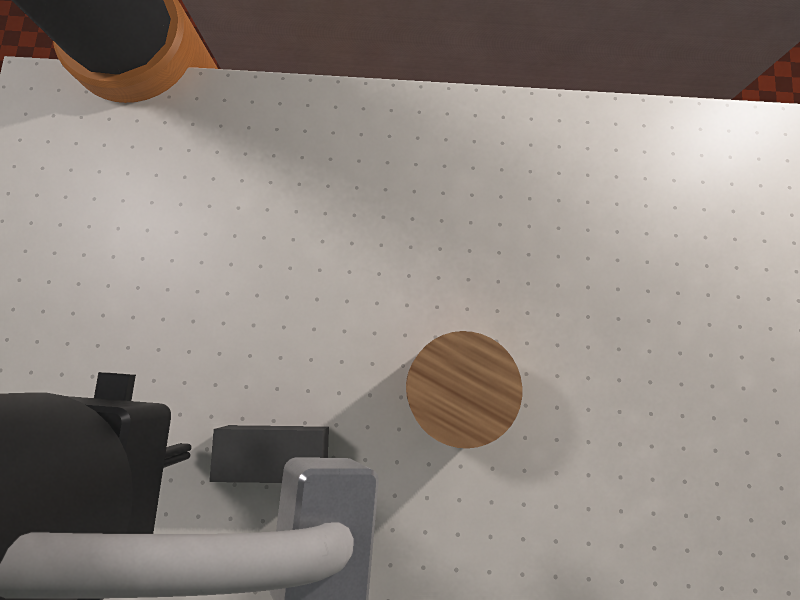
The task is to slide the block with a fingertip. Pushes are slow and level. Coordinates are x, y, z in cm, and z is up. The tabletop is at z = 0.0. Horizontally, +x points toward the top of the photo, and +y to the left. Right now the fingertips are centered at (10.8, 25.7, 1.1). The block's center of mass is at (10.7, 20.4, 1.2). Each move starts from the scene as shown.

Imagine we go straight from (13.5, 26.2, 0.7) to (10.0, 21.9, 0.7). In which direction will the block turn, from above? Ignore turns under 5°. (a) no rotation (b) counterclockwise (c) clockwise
b

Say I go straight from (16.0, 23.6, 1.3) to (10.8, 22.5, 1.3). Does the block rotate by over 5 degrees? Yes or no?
Yes

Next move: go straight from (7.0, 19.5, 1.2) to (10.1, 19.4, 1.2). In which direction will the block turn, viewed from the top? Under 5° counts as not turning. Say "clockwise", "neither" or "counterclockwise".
counterclockwise

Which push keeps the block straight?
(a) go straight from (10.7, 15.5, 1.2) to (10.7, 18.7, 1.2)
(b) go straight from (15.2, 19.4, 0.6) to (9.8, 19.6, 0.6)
(a)

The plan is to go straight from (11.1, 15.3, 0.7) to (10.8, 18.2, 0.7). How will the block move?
It slides along with almost no turn.

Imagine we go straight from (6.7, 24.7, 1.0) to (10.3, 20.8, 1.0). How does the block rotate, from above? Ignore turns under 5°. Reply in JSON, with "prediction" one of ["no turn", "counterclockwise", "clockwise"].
{"prediction": "clockwise"}

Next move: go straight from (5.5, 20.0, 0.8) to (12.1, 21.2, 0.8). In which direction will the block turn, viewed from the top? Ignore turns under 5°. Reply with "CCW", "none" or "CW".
CW

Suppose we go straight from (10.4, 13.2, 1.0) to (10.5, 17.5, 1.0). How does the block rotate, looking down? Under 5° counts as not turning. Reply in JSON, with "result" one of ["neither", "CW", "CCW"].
{"result": "neither"}

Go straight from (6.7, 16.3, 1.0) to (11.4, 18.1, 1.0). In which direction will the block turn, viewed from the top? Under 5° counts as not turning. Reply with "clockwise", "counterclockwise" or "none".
counterclockwise

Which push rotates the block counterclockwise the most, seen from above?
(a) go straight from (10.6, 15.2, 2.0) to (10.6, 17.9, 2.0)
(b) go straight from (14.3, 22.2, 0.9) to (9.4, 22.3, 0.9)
(b)
